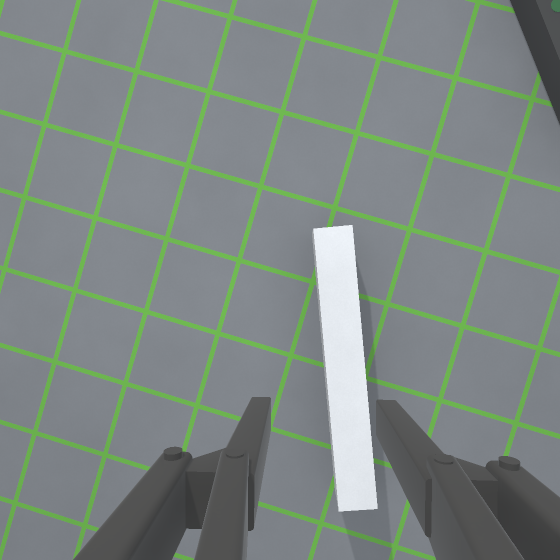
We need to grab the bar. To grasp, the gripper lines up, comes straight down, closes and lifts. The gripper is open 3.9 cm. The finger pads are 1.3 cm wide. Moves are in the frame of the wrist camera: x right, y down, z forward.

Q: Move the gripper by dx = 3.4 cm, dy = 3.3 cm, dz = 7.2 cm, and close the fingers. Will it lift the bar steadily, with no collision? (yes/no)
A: no

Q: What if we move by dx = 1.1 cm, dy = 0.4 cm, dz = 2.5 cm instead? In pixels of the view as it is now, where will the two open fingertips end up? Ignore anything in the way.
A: (297, 405) and (387, 407)

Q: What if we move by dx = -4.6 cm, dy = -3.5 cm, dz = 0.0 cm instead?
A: (149, 320) and (252, 322)

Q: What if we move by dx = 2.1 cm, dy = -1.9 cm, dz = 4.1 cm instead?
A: (316, 346) and (400, 347)

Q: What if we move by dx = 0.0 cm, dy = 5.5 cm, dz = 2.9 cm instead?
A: (272, 518) and (360, 521)
